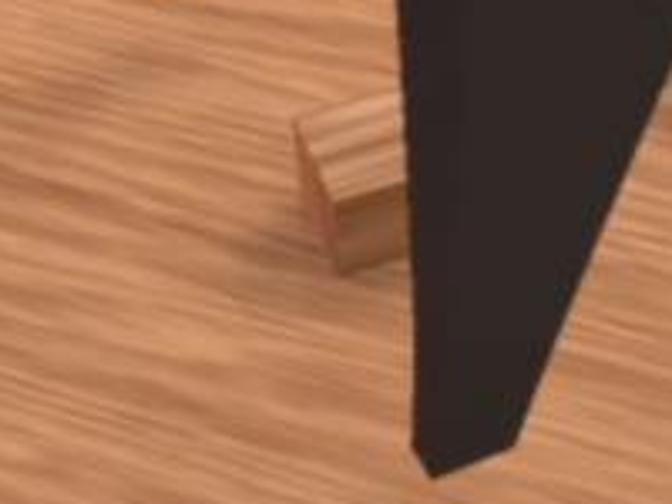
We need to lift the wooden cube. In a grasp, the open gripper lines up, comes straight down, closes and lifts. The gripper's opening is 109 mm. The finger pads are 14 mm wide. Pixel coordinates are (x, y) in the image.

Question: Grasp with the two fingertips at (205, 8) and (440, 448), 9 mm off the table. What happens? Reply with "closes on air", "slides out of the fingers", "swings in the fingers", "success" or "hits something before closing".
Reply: success
